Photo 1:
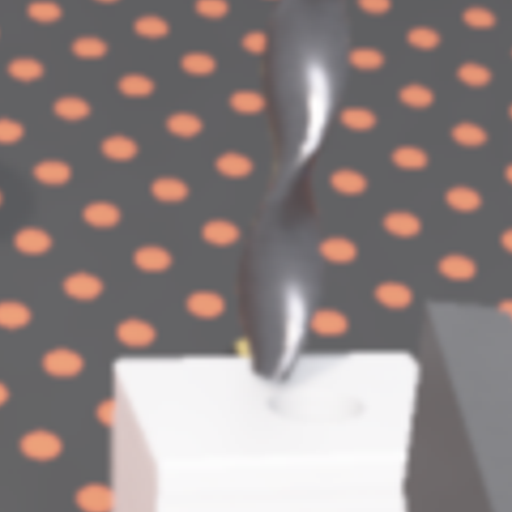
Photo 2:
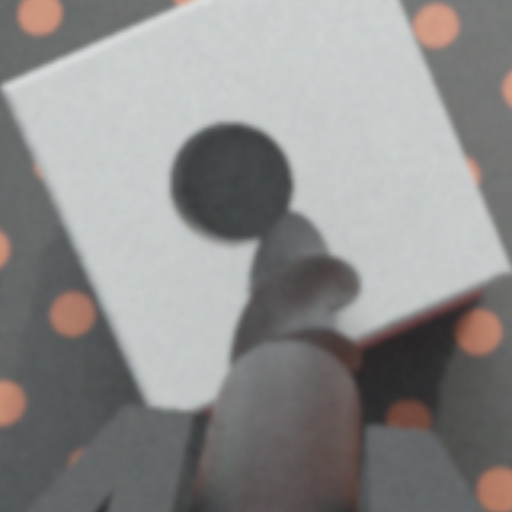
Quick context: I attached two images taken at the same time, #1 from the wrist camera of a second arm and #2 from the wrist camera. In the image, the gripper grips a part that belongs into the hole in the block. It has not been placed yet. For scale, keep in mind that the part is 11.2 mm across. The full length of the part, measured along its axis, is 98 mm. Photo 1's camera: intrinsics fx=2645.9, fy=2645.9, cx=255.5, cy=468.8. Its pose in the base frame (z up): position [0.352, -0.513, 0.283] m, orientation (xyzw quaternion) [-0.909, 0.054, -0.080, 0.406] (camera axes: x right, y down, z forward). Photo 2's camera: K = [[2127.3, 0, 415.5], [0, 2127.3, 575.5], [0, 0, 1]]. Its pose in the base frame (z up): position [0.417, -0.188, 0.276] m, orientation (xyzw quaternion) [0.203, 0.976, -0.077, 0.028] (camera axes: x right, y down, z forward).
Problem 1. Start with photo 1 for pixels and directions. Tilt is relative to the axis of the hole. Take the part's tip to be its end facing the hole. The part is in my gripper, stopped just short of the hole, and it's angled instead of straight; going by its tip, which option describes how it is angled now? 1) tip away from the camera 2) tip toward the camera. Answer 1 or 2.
2

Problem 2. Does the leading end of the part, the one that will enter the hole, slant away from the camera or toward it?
toward

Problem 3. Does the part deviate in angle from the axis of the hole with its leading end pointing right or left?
left

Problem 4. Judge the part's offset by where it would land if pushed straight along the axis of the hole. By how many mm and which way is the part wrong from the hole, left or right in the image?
6.1 mm left

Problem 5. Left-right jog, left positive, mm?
-6.1 mm

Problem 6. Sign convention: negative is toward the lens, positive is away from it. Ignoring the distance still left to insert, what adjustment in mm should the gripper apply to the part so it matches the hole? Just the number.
-8.9

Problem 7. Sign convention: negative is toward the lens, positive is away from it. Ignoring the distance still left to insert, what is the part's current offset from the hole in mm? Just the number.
8.9

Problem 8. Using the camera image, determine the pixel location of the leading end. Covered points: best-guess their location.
(270, 372)

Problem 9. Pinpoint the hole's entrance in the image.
(316, 405)

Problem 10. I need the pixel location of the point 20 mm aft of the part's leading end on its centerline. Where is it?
(287, 219)

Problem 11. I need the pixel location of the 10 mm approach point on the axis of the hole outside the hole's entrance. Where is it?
(319, 330)

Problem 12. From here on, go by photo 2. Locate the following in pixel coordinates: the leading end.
(307, 261)

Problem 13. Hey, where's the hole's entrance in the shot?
(231, 184)

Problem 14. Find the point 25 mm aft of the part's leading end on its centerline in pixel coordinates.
(300, 319)

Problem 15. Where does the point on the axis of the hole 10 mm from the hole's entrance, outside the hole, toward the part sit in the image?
(228, 185)

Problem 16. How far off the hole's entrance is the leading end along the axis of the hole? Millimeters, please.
1.0 mm

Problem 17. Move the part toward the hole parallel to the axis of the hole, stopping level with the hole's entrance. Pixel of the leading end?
(307, 260)

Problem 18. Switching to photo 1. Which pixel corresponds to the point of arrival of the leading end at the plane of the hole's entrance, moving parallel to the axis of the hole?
(269, 380)
